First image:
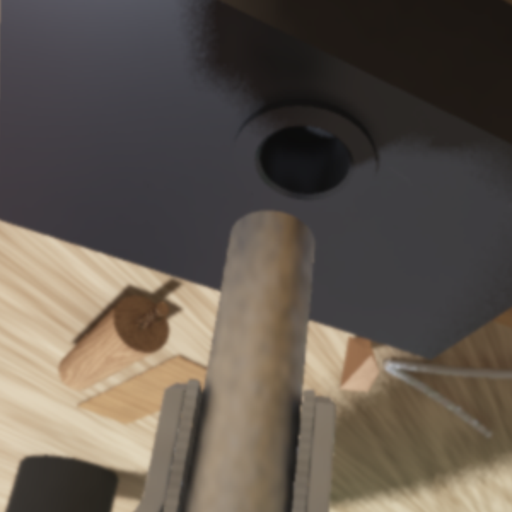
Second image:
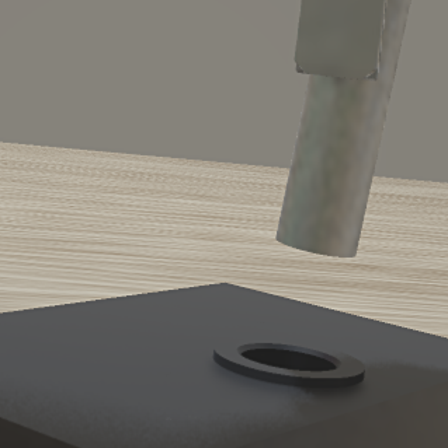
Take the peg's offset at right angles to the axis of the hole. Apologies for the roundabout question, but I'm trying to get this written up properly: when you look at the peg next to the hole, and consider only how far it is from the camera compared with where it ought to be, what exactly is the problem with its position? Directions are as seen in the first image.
It's too close to the camera
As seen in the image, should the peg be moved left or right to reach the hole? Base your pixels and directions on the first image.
Right
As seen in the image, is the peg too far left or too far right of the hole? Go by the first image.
Too far left
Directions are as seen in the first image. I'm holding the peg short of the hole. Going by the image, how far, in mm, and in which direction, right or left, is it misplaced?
4.0 mm, left
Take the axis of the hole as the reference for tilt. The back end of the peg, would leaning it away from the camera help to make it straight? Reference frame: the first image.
Yes
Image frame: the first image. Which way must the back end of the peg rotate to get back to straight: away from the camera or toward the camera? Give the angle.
Away from the camera, 5°
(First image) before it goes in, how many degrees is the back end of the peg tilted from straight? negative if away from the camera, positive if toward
+5°
